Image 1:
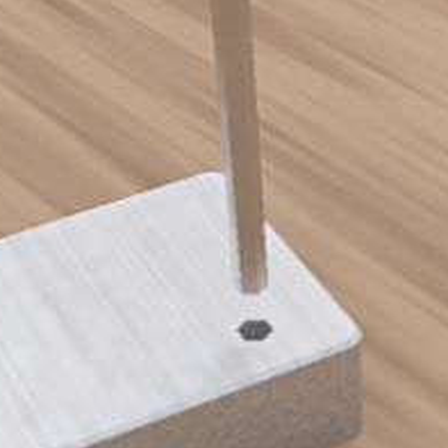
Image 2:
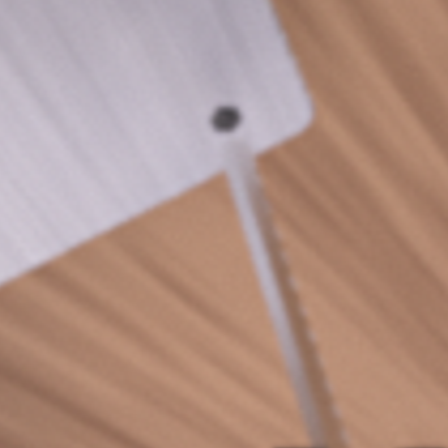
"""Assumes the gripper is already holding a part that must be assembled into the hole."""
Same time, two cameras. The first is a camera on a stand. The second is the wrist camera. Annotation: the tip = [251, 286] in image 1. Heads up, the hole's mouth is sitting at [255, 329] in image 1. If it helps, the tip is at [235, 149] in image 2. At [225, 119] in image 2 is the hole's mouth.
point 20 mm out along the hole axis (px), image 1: [246, 200]
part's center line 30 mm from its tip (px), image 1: [235, 78]
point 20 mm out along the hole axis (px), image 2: [256, 211]
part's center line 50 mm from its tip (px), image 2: [325, 430]
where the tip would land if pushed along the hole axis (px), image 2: [225, 119]
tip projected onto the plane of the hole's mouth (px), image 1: [254, 329]

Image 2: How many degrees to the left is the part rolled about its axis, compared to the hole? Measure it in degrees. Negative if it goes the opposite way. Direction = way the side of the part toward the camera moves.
0
